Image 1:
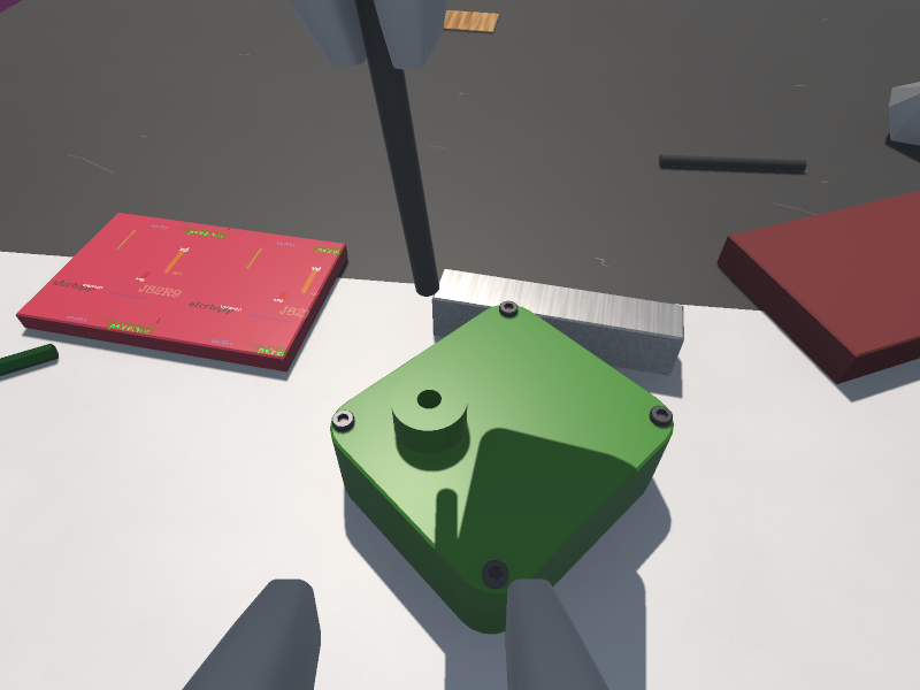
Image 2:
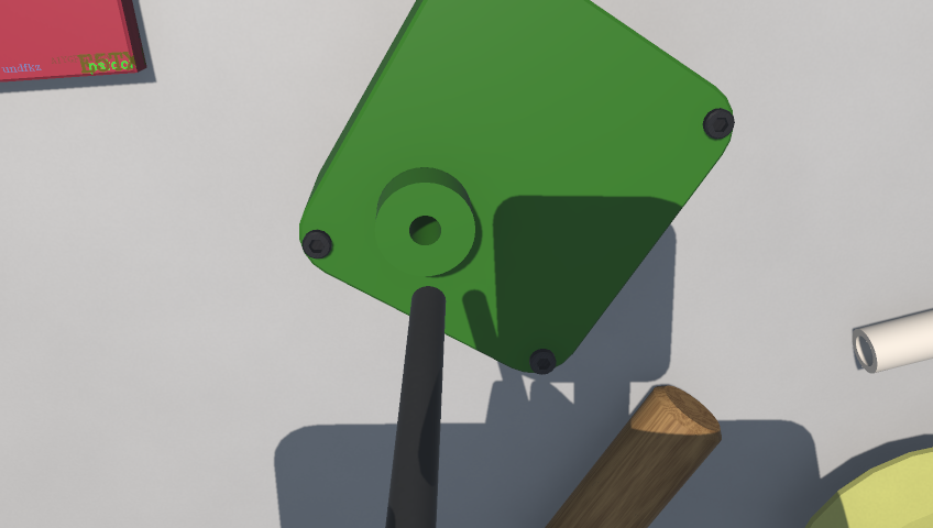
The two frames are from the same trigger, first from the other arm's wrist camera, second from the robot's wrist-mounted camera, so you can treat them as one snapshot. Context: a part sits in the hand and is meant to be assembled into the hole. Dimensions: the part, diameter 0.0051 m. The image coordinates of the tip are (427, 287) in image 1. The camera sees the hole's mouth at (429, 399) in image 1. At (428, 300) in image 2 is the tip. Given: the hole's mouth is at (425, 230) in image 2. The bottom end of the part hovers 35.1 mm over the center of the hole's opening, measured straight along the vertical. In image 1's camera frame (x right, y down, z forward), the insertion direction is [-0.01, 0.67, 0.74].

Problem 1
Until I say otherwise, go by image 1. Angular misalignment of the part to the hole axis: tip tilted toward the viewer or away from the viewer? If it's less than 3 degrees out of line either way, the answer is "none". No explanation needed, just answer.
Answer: away
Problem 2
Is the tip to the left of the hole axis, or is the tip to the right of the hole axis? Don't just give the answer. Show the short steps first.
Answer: Tip at (427, 287), hole at (429, 399)
Gap along the axis ≈ 35.1 mm
Pushed straight in, it lands at (432, 391)
Its miss has a component of 3.2 px to the right
Scale that way ≈ 3.97 px/mm
Offset = 3.2 / 3.97 = 0.8 mm
Final answer: right
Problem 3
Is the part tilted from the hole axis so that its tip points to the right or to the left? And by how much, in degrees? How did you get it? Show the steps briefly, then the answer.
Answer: Tip at (427, 287)
50 mm back along its center line: (383, 51)
If it were straight, that would be at (416, 36)
The difference has a component of 33.6 px to the left
At about 6.81 px/mm, that's 33.6 / 6.81 = 4.9 mm
Its rear end leans asin(4.9 / 50) = 6° that way, so its tip points to the right
Final answer: right, 6 degrees
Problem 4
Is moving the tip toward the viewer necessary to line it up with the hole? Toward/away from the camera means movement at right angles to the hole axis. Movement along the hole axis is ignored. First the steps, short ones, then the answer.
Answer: Image 1: tip at (427, 287), hole at (429, 399)
Image 2: tip at (428, 300), hole at (425, 230)
Let g be the gap along the axis, d the offset away from image 1's camera, and s the offset to the right in image 1
s ≈ 0.8 mm
In image 1 it looks 23.4 mm out along the axis: 0.62 g + 0.79 d = 23.4
In image 2 it looks 10.3 mm out along the axis: 0.36 g - 0.89 d - 0.29 s = 10.3
Solving: g = 34.9 mm, d = 2.3 mm
Final answer: yes
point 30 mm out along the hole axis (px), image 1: (424, 312)
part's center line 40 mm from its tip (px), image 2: (411, 515)
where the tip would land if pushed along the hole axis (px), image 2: (425, 218)
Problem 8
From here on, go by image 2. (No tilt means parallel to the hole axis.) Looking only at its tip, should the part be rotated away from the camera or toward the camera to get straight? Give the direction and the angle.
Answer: Away from the camera, 7°
